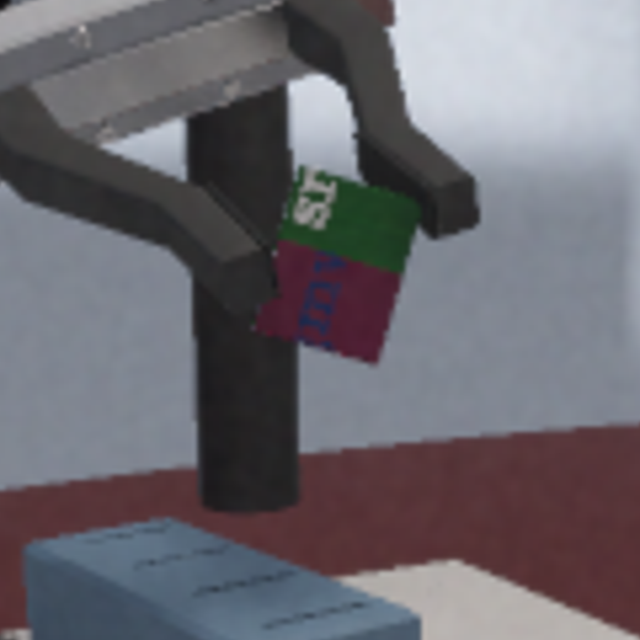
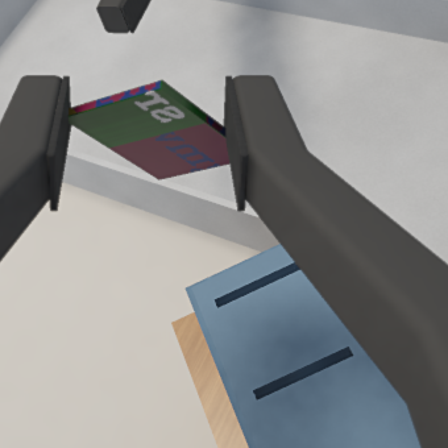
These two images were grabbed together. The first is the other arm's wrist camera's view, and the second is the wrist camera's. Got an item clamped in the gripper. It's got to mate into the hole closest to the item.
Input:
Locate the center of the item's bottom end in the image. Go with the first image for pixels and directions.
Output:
(314, 347)
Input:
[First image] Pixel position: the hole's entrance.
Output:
(317, 614)
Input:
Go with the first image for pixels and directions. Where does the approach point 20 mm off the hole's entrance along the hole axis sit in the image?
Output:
(316, 512)
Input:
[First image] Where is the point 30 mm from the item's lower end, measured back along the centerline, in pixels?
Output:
(358, 194)
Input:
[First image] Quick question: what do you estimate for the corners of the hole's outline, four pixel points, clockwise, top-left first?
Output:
(260, 624), (364, 601), (372, 604), (267, 628)
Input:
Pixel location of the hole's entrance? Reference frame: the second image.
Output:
(260, 283)
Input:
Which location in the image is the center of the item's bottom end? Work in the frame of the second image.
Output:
(205, 165)
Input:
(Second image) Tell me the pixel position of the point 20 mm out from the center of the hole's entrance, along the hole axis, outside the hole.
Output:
(240, 241)
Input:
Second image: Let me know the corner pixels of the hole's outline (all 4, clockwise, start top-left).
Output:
(214, 299), (302, 258), (306, 266), (217, 308)
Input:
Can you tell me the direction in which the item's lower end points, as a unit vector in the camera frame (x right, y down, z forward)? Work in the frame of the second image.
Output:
[0.60, 0.42, 0.68]
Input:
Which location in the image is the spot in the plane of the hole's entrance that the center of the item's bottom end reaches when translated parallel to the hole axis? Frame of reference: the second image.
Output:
(261, 283)
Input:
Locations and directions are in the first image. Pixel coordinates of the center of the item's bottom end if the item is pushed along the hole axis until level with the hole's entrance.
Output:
(316, 614)
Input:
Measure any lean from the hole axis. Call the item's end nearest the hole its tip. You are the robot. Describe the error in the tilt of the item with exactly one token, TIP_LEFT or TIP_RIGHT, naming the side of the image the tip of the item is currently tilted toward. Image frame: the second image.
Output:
TIP_RIGHT
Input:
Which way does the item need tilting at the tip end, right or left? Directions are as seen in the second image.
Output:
Left
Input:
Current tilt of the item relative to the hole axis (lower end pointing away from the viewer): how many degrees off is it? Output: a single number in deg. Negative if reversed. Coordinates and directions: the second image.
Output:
1.0
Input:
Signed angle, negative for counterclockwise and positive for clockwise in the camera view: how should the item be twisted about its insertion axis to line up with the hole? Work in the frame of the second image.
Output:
-28.3°
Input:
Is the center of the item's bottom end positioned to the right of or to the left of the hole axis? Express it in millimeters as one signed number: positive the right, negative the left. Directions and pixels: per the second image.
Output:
0
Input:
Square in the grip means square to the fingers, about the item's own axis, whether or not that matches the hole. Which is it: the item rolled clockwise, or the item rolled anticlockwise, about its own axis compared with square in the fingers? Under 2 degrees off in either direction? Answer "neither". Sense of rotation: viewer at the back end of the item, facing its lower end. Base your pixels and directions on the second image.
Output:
Clockwise
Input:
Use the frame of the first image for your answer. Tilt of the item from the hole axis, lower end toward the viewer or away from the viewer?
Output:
Toward
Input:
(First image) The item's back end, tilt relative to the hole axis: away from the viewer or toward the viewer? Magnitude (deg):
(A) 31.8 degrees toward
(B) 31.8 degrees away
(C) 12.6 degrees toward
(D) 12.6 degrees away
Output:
D
